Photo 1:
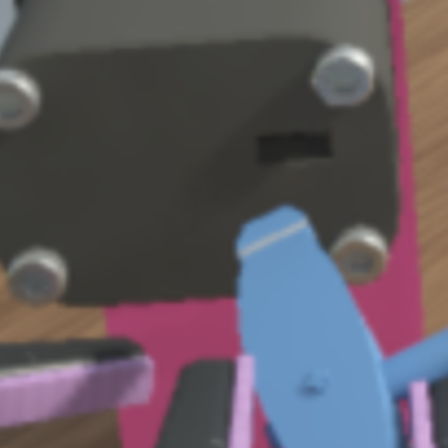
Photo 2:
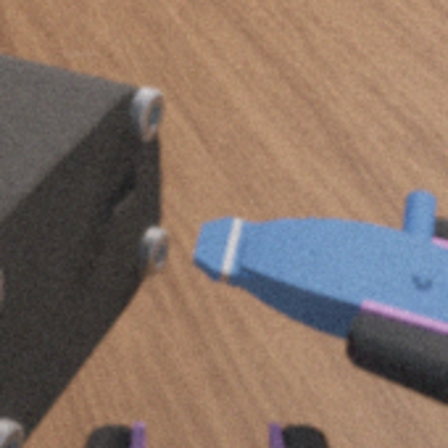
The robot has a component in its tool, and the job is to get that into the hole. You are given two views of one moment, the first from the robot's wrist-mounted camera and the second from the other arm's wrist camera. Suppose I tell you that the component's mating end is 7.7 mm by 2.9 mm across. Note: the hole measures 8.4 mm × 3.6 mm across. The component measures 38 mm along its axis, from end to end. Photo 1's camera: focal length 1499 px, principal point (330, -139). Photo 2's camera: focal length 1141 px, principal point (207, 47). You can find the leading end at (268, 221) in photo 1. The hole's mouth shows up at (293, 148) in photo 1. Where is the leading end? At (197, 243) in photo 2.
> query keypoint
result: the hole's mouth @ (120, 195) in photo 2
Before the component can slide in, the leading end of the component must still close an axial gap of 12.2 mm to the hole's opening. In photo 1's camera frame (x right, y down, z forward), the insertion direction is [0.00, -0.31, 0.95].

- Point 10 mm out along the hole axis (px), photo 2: (190, 215)
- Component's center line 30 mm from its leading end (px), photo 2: (437, 301)
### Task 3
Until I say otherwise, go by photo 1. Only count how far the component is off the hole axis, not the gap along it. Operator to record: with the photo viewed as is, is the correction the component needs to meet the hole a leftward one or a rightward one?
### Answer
Rightward
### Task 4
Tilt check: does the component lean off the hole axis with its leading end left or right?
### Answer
Left
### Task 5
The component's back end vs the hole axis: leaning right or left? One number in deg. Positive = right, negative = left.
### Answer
15
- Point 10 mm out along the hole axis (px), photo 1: (291, 194)
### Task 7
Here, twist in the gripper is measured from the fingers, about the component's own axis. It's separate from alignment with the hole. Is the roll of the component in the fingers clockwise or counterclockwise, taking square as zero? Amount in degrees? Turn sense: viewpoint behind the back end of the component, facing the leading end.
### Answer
Counterclockwise, 20°
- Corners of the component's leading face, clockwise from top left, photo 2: (202, 223), (201, 231), (192, 263), (193, 255)
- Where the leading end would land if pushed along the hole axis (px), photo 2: (111, 218)
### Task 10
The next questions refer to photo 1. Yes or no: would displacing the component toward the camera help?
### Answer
Yes
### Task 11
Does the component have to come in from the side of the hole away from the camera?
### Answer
Yes
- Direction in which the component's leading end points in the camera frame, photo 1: [-0.26, -0.43, 0.86]
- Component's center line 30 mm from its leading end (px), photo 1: (343, 437)
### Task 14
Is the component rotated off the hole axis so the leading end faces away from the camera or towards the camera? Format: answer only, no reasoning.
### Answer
Towards
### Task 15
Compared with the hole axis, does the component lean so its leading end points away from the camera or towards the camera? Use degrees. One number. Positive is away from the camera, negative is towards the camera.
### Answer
-8
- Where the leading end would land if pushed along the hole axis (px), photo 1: (272, 164)
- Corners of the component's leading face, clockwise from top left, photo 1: (245, 225), (285, 206), (291, 217), (251, 236)
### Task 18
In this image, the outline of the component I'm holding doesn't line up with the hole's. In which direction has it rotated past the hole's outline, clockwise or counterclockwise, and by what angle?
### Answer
Counterclockwise, 17°.
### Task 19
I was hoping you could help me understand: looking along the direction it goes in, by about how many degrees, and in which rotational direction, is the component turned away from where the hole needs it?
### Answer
17° counterclockwise
